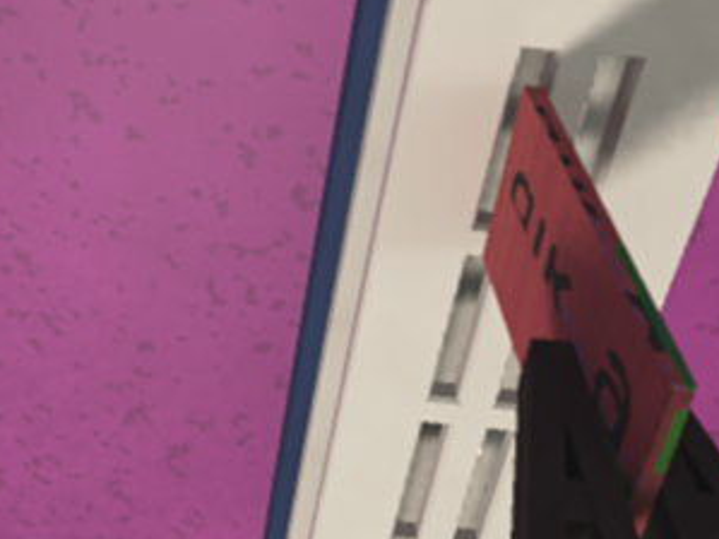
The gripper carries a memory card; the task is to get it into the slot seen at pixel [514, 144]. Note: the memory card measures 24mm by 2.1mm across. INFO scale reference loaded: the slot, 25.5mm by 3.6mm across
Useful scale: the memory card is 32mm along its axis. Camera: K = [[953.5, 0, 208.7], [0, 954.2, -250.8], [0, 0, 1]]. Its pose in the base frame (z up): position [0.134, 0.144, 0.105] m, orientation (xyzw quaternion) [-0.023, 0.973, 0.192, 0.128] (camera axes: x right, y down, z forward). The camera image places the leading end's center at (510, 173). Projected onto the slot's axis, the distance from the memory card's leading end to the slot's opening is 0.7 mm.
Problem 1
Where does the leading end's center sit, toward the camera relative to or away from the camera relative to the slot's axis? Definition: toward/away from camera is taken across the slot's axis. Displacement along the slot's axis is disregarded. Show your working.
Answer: Leading end at (510, 173), slot at (514, 144)
Gap along the axis ≈ 0.7 mm
Pushed straight in, it lands at (509, 168)
Its miss has a component of 22.1 px away from the camera
Scale that way ≈ 6.94 px/mm
Offset = 22.1 / 6.94 = 3.2 mm
Answer: away

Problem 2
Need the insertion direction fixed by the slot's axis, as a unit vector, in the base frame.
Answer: [0.21, -0.02, -0.98]

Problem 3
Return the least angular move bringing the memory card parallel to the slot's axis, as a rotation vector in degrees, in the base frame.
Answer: [-2, 5, -1]

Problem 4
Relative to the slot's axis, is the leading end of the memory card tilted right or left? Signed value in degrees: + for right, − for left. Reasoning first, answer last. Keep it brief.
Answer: Leading end at (510, 173)
30 mm back along its center line: (633, 468)
If it were straight, that would be at (600, 476)
The difference has a component of 34.6 px right
At about 12.96 px/mm, that's 34.6 / 12.96 = 2.7 mm
Its rear end leans asin(2.7 / 30) = 5° that way, so its leading end points left
Answer: -5

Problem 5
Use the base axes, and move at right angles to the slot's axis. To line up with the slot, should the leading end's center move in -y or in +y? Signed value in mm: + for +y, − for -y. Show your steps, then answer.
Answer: Move right ≈ 1.3 mm, along [-0.92, -0.33, -0.19]
Move away from the camera ≈ -3.2 mm, along [-0.32, 0.94, -0.09]
y: 1.3 × -0.33 + -3.2 × 0.94 = -3.4 mm
Answer: -3.4
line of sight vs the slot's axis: 47 degrees
